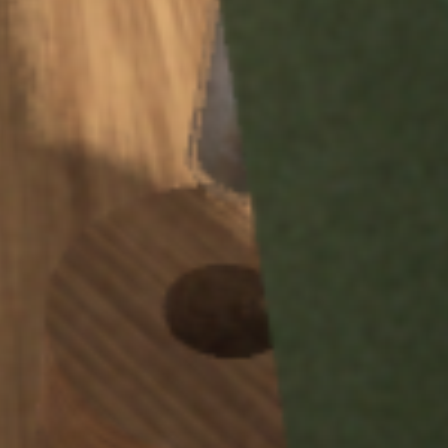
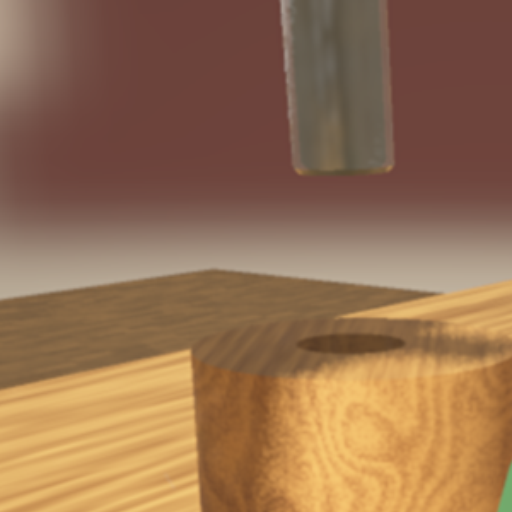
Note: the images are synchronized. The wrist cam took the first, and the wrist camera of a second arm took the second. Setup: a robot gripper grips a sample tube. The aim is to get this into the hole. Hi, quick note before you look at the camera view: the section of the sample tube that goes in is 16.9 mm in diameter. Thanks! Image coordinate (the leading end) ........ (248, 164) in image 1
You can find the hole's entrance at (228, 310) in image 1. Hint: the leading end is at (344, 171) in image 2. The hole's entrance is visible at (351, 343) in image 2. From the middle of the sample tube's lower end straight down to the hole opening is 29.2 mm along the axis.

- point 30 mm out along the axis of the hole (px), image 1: (257, 161)
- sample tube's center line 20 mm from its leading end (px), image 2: (336, 45)
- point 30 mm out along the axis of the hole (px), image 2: (347, 166)
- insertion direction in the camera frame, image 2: [-0.01, 0.96, 0.29]
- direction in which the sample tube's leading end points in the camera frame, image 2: [0.02, 0.94, 0.33]
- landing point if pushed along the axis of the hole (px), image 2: (348, 342)
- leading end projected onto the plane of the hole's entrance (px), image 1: (220, 308)
